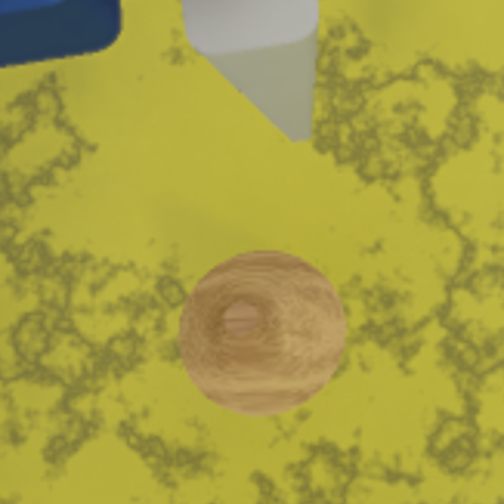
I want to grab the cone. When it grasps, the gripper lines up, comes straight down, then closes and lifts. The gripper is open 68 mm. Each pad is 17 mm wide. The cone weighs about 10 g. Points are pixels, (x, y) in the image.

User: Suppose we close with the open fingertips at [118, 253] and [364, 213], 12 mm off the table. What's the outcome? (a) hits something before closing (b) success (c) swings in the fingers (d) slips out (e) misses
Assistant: e
